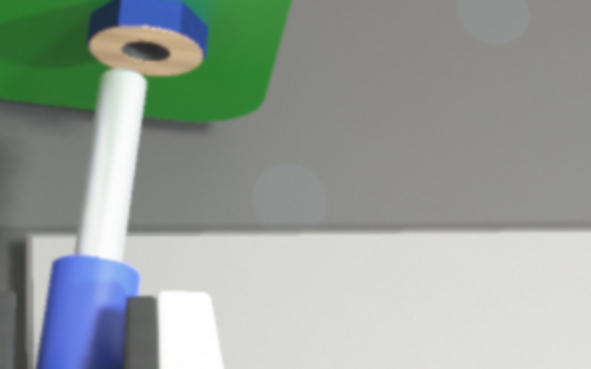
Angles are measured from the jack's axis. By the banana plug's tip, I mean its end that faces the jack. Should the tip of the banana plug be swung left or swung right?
It should be swung left.
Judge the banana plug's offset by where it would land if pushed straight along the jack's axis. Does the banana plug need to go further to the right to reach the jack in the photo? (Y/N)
Y
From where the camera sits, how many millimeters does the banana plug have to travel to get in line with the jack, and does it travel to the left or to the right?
1.7 mm, to the right
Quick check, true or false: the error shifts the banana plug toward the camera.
True
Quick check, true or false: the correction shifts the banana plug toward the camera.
False
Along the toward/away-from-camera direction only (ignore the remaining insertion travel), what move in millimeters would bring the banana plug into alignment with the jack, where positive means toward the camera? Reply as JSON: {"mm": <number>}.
{"mm": -0.9}
